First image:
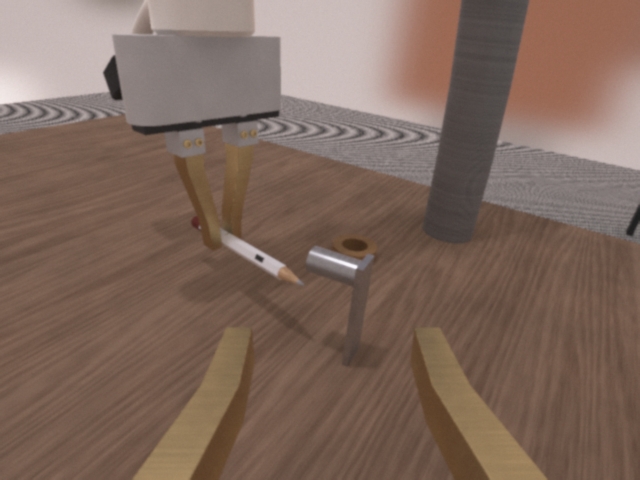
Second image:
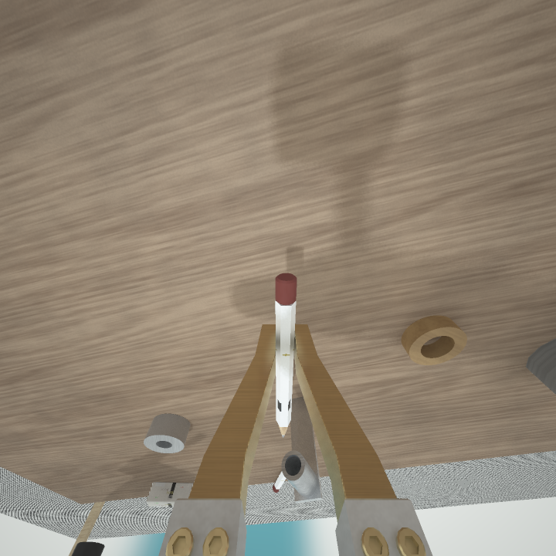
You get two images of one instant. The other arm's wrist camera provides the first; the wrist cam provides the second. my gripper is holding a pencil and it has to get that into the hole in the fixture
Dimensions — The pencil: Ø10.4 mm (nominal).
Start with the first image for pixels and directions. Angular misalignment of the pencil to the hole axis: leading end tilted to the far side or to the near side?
near side
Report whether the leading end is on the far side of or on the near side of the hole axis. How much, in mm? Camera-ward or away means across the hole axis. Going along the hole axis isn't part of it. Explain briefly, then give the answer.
The first image: leading end at (303, 284), hole at (312, 258)
The second image: leading end at (283, 436), hole at (293, 464)
Let g be the gap along the axis, d the offset away from the first image's camera, and s the offset downward in the first image
s ≈ 17.3 mm
In the first image it looks 0.0 mm out along the axis: 0.94 g - 0.35 d + 0.01 s = 0.0
In the second image it looks 6.4 mm across the axis (right is positive): 1.0 d + 0.07 s = 6.4
Solving: g = 1.7 mm, d = 5.2 mm
So: far side, 5.2 mm
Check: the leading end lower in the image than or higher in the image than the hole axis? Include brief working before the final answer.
Leading end at (303, 284), hole at (312, 258)
Gap along the axis ≈ 1.8 mm
Pushed straight in, it lands at (305, 285)
Its miss has a component of 27.7 px toward the bottom of the picture
Scale that way ≈ 1.6 px/mm
Offset = 27.7 / 1.6 = 17.3 mm
So: lower
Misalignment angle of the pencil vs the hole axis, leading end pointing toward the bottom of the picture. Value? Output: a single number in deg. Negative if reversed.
+8
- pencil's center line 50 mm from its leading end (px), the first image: (255, 256)
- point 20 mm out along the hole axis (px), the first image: (284, 249)
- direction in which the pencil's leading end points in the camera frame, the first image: [0.70, 0.33, -0.64]
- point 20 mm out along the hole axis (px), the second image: (283, 452)
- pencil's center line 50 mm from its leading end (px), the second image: (284, 392)
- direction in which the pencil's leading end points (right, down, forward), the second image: [0.00, 0.89, 0.46]
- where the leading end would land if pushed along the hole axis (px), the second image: (284, 437)
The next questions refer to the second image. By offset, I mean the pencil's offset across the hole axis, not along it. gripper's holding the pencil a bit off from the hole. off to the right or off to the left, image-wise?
to the left
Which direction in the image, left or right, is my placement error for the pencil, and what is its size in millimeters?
Left, 6.0 mm
